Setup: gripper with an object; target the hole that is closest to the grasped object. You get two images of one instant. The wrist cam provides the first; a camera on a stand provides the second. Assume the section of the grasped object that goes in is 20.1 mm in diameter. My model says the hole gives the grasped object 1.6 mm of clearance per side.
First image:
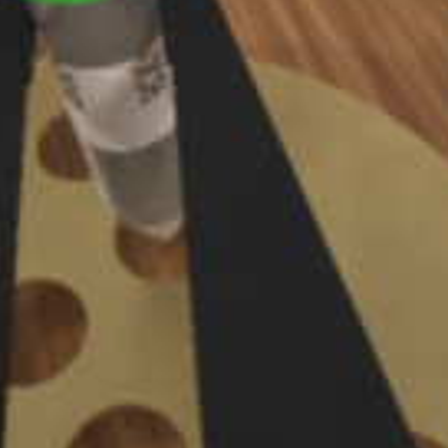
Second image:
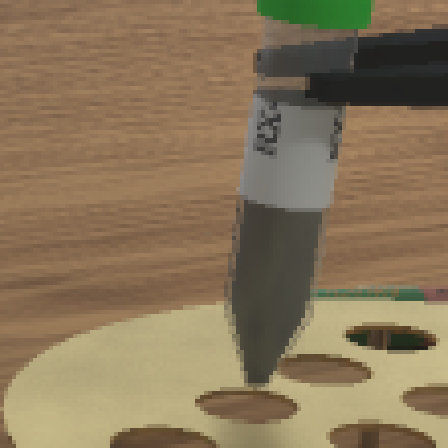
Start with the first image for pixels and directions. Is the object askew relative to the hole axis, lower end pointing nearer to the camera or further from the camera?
further
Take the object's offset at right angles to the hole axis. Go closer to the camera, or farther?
Farther.
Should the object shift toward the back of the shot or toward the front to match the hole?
Toward the back
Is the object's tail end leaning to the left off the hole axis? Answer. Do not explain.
yes
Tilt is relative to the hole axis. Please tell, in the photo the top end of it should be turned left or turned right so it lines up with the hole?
right
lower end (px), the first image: [164, 229]
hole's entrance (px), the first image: [166, 233]
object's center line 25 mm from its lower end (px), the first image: [144, 162]
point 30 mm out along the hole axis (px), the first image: [146, 145]
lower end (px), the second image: [256, 385]
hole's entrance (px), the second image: [247, 405]
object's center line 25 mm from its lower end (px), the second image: [272, 279]
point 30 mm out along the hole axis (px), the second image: [257, 276]
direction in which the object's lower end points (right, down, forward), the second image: [-0.10, 0.91, 0.40]
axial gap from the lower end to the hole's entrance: 4.4 mm
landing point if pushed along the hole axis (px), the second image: [254, 404]
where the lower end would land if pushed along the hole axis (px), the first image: [167, 241]
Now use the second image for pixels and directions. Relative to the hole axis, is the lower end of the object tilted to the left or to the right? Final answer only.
left
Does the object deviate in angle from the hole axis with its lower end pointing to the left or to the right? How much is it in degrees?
4 degrees left
